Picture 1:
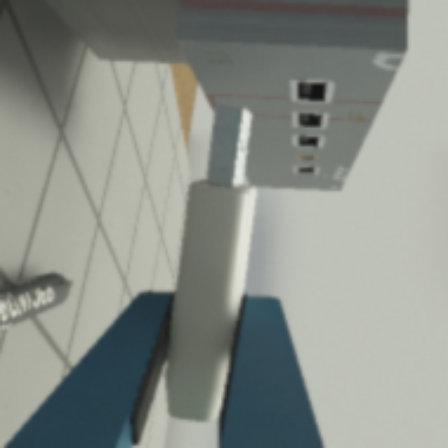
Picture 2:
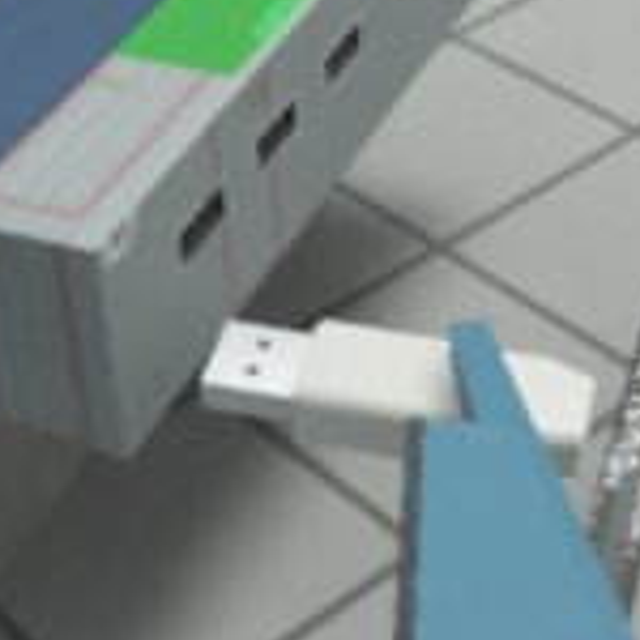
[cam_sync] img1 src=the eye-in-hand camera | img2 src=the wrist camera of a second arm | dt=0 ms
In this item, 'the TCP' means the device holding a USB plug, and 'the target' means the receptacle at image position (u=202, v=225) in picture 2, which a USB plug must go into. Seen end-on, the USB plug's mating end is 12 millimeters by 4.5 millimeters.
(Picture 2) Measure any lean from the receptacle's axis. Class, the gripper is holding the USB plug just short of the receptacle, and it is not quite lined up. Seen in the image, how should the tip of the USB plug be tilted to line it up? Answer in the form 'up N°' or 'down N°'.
up 3°

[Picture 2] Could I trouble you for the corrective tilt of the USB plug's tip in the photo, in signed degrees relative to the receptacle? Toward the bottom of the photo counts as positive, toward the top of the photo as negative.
-3°

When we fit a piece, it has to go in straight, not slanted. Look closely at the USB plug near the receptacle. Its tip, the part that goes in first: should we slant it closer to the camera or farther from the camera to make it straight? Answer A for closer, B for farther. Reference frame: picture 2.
B

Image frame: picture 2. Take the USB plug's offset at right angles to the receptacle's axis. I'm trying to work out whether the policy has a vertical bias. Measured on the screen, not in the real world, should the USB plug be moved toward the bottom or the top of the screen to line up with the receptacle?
Top

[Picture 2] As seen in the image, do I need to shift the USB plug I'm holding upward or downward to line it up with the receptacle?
upward

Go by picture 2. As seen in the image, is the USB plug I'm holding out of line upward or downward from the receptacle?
downward
